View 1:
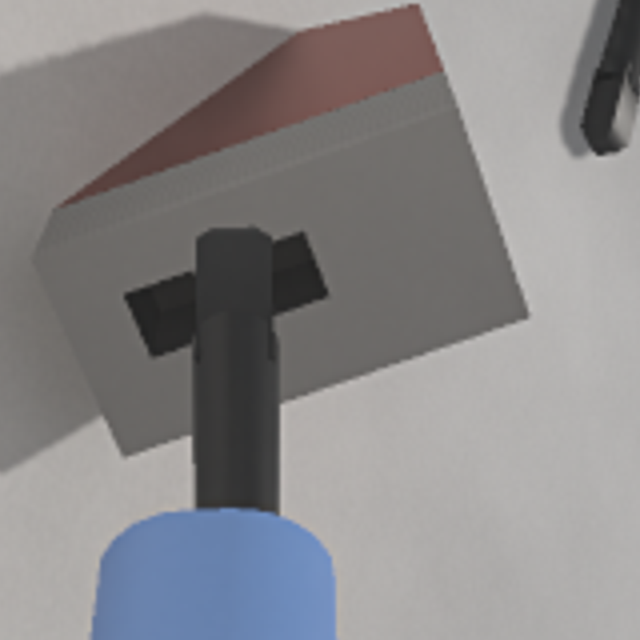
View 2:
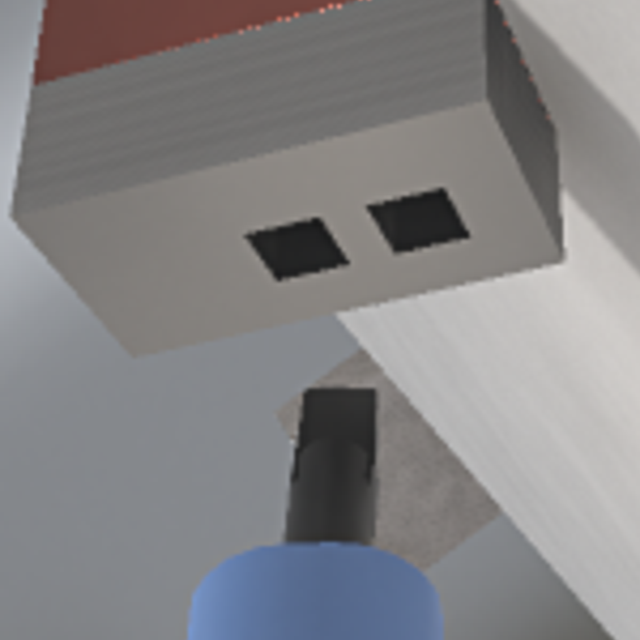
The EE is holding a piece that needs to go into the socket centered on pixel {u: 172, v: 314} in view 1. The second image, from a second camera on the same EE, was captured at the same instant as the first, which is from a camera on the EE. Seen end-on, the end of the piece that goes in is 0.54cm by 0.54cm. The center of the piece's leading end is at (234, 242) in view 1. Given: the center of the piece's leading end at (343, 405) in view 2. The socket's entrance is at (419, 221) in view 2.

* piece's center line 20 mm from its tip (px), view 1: (236, 450)
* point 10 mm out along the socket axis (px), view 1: (163, 361)
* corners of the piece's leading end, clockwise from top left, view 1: (212, 227), (256, 226), (257, 257), (214, 258)
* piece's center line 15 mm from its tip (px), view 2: (331, 520)
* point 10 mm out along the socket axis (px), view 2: (419, 331)
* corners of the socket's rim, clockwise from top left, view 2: (365, 205), (444, 187), (471, 237), (394, 254)
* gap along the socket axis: 10 mm
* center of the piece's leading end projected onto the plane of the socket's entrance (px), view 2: (346, 299)
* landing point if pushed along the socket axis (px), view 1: (238, 203)
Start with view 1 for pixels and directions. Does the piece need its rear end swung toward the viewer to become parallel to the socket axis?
yes
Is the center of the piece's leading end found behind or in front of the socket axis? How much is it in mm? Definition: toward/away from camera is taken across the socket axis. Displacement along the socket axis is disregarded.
in front, 10 mm
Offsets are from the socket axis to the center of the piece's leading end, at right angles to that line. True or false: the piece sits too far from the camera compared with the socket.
False
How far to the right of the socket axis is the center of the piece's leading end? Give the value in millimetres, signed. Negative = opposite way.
4
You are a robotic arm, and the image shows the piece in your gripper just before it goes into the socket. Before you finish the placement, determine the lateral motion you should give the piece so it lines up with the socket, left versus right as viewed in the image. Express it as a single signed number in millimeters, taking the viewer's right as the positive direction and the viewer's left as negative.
-4 mm
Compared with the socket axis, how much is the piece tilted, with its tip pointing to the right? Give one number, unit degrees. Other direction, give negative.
-5
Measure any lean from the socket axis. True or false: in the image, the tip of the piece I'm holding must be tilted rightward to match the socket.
True
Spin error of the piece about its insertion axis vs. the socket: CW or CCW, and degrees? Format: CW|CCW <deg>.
CW 20
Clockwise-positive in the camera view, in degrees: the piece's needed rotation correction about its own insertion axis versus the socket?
-20°
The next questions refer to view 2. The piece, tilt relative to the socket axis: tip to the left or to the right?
right
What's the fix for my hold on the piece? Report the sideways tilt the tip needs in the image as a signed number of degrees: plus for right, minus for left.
-2°
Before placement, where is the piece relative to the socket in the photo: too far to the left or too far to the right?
It's too far to the left.
